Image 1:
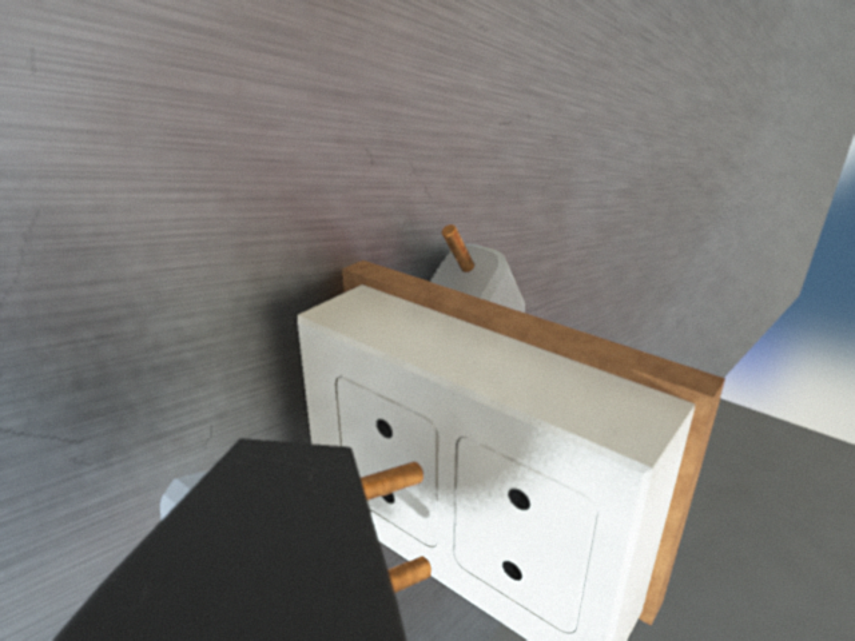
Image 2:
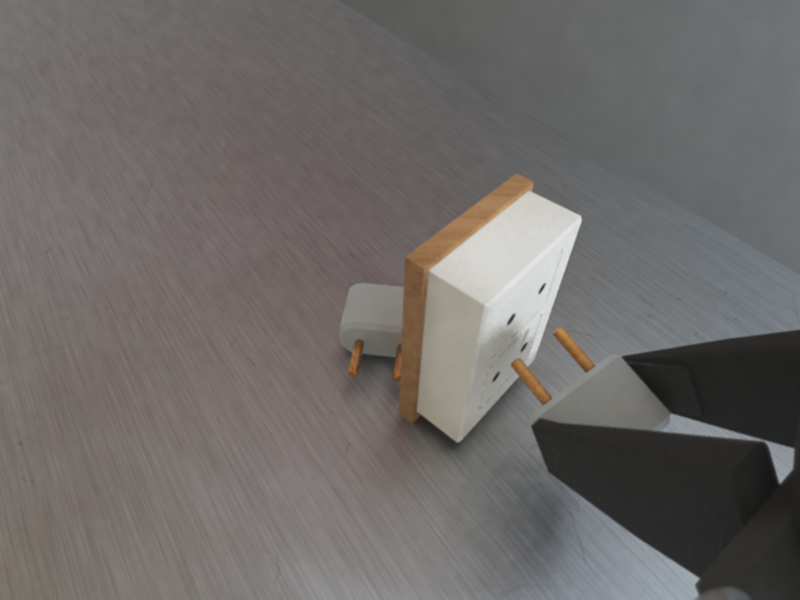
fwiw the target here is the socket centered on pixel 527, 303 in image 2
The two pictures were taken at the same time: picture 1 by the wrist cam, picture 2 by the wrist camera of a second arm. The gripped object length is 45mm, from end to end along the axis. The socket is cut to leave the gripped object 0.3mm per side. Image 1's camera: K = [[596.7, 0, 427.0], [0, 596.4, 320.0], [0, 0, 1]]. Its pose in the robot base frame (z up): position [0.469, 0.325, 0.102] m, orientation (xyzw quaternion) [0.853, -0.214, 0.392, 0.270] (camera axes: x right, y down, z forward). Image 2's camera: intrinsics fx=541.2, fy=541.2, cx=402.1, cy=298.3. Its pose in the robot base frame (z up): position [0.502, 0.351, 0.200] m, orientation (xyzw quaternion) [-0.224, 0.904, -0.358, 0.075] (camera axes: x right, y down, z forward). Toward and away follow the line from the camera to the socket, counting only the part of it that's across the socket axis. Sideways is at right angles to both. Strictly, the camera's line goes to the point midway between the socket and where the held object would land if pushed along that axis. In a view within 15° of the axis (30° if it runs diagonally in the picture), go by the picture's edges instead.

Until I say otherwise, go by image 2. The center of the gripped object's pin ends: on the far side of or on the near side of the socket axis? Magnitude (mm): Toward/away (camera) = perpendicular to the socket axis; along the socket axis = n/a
far side, 13 mm
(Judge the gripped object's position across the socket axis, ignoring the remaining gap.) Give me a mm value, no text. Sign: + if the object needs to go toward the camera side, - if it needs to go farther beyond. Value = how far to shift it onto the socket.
13
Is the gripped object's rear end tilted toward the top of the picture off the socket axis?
no
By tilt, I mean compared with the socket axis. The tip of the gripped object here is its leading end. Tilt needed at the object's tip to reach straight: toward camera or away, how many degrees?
Away, 4.8°
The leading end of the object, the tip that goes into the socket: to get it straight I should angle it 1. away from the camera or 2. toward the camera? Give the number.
1
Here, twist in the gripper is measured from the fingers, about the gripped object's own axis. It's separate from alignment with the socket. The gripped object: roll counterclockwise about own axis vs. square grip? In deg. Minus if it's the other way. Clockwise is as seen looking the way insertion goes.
21.5
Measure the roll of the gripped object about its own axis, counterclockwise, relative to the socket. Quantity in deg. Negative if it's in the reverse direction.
21.5
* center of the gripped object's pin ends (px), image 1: [422, 519]
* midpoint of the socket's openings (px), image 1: [515, 536]
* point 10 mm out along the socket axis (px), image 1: [486, 571]
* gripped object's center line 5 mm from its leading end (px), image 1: [402, 526]
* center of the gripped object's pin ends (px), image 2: [535, 345]
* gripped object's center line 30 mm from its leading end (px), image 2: [593, 414]
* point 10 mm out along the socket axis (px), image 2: [552, 318]
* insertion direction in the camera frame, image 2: [-0.75, -0.50, 0.44]
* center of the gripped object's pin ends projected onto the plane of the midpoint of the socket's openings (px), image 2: [518, 334]
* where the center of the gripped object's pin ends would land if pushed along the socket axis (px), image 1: [445, 497]
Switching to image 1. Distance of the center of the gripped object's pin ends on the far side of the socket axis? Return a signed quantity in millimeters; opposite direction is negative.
8
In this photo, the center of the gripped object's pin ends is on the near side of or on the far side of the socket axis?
far side
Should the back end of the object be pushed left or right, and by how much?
Right, 19.0°
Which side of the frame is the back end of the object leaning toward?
Left
